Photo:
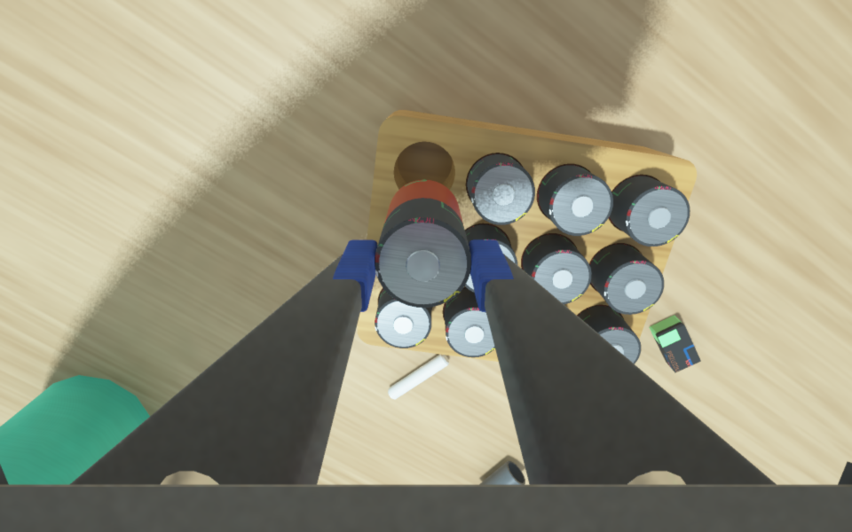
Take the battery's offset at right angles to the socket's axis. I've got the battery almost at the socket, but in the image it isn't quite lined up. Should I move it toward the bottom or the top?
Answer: top
